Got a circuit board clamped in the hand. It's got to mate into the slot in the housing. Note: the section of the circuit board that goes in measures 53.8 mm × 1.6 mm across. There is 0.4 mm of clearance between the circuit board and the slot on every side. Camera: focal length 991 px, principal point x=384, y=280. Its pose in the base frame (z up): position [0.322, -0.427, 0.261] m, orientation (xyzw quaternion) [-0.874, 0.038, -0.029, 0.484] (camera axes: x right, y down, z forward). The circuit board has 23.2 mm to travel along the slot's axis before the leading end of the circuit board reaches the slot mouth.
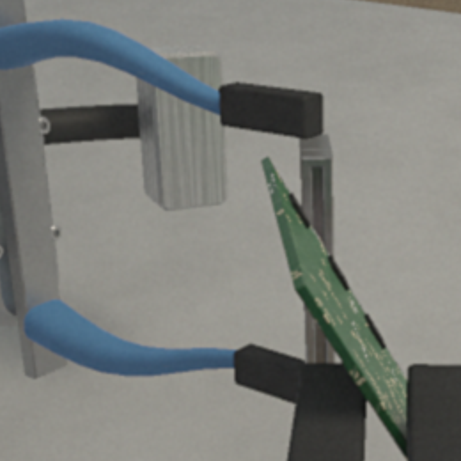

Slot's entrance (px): x=319, y=288
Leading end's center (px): x=335, y=272
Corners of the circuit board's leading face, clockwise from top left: x=262, y=163, x=269, y=158, x=401, y=369, x=395, y=373
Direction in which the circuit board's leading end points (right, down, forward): [-0.18, -0.37, 0.91]
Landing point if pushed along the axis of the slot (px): x=330, y=235
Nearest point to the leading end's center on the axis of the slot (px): x=323, y=329

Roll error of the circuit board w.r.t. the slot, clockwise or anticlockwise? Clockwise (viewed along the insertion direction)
Anticlockwise

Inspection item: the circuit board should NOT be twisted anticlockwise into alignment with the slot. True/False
True

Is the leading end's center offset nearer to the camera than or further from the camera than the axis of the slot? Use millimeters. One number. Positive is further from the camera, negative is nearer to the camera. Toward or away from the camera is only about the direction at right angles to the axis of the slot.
-12

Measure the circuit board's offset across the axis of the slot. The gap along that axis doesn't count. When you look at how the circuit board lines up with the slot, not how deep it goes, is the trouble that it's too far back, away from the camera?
No

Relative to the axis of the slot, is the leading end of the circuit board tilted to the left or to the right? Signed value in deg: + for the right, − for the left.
-5

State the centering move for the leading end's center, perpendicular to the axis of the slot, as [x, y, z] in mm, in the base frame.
[-2.8, -2.4, -11.9]

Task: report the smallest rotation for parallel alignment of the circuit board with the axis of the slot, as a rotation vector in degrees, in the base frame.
[-1, -1, -5]

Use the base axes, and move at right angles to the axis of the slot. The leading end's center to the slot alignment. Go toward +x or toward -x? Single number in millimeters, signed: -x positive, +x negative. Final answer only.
3

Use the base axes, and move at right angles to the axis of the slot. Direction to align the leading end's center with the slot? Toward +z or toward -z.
-z

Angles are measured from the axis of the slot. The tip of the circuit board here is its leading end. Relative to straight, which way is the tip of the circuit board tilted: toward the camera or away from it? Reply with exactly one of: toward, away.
toward

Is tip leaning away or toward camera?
toward

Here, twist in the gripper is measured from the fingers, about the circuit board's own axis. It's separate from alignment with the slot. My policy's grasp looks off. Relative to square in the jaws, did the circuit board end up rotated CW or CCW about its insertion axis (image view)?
CCW

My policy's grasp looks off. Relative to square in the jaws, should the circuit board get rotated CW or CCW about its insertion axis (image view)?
CW
